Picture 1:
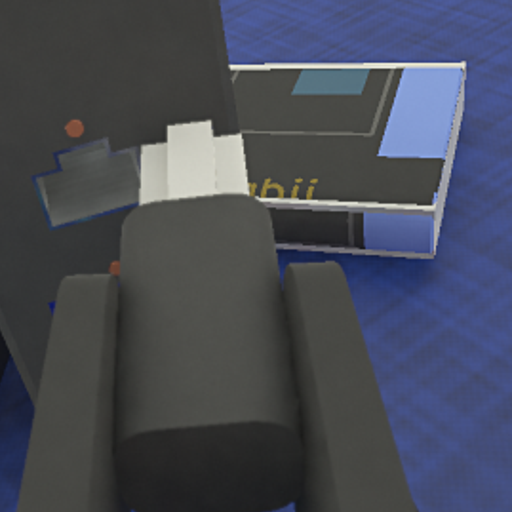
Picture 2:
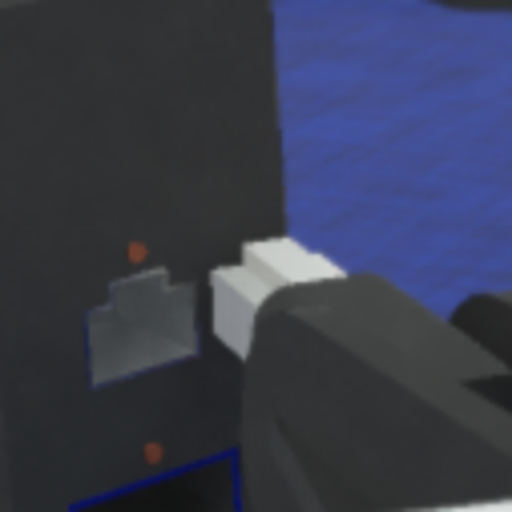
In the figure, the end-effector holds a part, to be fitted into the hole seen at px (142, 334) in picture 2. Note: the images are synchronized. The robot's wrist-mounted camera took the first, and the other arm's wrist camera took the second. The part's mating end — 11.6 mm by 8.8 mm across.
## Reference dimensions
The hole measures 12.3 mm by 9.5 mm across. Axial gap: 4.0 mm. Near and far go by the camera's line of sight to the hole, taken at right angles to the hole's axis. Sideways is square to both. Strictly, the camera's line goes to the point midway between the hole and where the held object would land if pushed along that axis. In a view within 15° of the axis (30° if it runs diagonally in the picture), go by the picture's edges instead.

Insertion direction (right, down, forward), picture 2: [-0.61, -0.13, 0.78]
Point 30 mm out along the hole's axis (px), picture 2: [317, 415]
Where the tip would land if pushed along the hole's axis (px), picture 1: [186, 146]
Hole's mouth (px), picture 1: [92, 189]
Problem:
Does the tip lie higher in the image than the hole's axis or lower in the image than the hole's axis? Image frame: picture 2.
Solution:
Higher
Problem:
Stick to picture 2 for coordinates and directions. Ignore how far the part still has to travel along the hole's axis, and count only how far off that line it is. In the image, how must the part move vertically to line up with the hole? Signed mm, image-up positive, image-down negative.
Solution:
-8.8 mm
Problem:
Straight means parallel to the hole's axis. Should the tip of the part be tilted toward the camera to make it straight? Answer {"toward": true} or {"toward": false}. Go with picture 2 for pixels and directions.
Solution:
{"toward": true}
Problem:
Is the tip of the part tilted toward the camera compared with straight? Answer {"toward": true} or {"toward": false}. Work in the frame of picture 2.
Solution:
{"toward": false}
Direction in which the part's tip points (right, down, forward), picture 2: [-0.43, -0.19, 0.88]
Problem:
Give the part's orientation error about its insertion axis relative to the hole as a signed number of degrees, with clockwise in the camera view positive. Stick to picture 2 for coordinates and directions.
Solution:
3.1°
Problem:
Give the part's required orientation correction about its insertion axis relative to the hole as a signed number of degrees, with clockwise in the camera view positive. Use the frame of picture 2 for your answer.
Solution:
-3.1°
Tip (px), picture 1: [194, 162]
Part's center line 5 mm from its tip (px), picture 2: [284, 307]
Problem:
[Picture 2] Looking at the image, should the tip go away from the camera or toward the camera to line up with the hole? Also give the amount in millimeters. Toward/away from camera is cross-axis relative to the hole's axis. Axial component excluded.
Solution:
Toward, 9.0 mm
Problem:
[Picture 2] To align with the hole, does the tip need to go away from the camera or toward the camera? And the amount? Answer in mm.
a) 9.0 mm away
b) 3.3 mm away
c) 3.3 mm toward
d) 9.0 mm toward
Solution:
d
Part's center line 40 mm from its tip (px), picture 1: [208, 429]
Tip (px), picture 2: [265, 292]
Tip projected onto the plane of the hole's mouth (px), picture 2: [242, 282]
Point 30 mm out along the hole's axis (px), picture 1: [139, 350]
